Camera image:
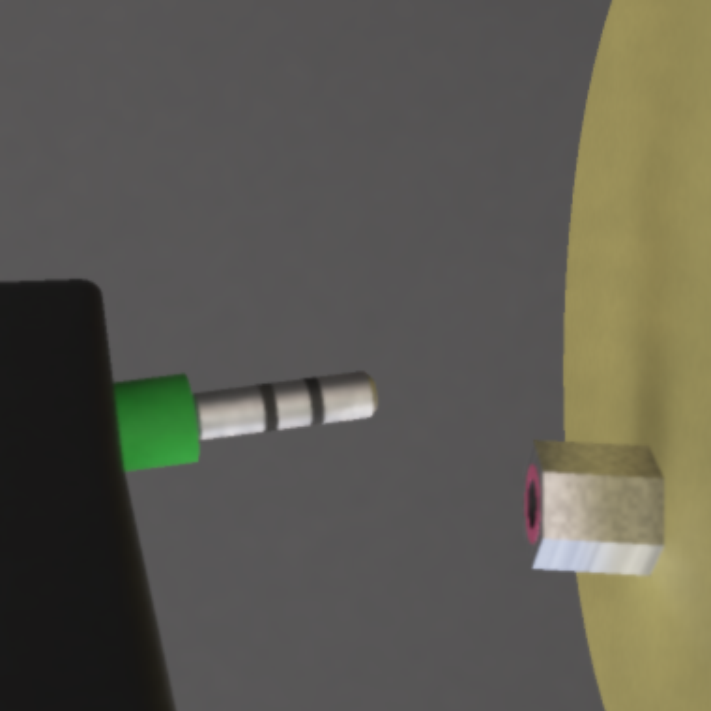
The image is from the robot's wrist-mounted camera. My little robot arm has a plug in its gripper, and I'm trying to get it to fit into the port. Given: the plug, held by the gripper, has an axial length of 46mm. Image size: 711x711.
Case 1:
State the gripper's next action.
Swing the plug's rear end 10 degrees toward the top of the picture and 9 degrees away from the viewer, pivoting on its tip. Move the plug 7.7 mm toward the bottom of the picture and 6.3 mm away from the viewer. Then guide it straight in.
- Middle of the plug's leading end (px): [373, 393]
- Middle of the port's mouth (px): [532, 503]
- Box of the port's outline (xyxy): [528, 478, 537, 529]
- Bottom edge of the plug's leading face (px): [375, 409]
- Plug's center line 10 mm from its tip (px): [242, 410]
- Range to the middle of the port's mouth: 13.0 cm
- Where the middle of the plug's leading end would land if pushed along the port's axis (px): [549, 401]
